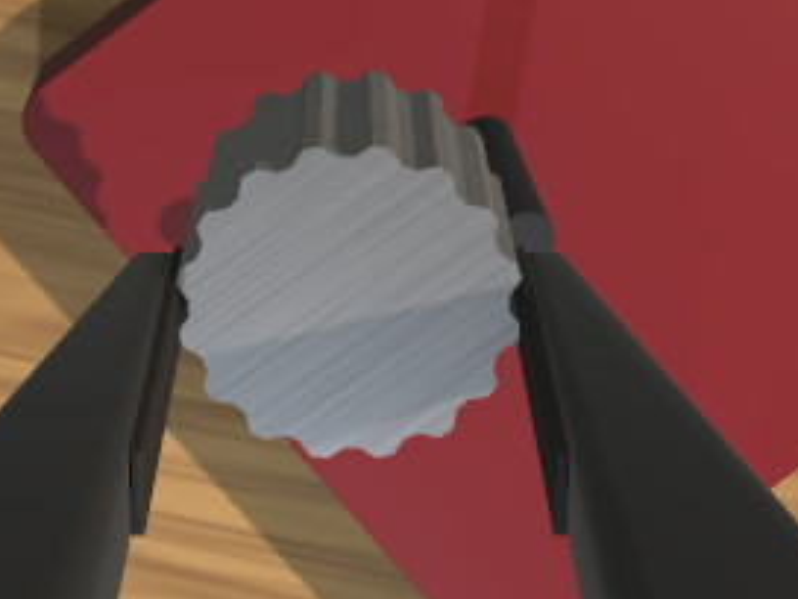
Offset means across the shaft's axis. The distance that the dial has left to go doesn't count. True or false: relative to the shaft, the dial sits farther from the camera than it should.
False

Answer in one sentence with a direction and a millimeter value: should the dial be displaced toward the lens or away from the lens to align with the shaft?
It should be displaced 9.0 mm away from the lens.

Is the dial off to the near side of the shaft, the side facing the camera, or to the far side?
near

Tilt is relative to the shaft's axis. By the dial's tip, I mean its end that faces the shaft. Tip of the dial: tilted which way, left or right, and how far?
4° to the right

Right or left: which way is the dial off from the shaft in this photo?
It's off to the left.

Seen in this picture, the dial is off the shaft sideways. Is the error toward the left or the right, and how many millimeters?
Toward the left, 16.4 mm

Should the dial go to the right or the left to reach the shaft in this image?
The right
